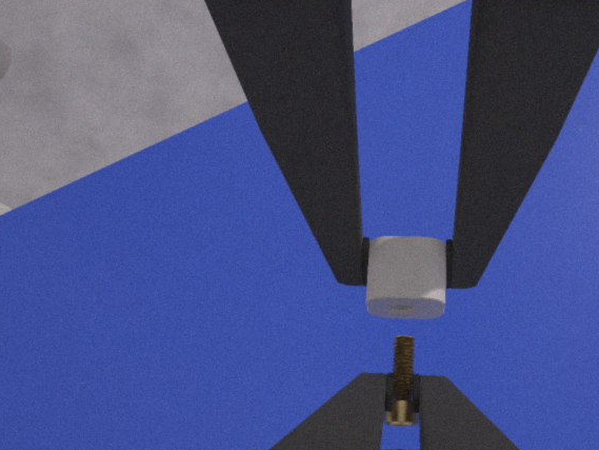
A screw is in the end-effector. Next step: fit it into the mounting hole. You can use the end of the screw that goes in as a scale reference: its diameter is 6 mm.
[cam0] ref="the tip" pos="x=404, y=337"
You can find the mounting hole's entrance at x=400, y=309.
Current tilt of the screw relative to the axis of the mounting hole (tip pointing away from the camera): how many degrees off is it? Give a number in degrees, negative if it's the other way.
0
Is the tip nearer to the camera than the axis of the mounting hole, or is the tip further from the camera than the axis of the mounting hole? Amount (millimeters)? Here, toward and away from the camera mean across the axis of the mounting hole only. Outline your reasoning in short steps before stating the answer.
Tip at x=404, y=337, mounting hole at x=400, y=309
Gap along the axis ≈ 6.6 mm
Pushed straight in, it lands at x=405, y=314
Its miss has a component of 4.6 px further from the camera
Scale that way ≈ 1.02 px/mm
Offset = 4.6 / 1.02 = 4.5 mm
So: Further, 4.5 mm
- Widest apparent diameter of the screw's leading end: 21 px
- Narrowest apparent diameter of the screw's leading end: 5 px
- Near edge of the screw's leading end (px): x=404, y=335
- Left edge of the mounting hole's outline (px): x=388, y=309
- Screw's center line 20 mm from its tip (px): x=401, y=412
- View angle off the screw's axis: 77°
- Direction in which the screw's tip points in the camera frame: [0.03, -0.94, 0.35]
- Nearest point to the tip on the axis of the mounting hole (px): x=399, y=333
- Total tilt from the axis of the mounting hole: 0°
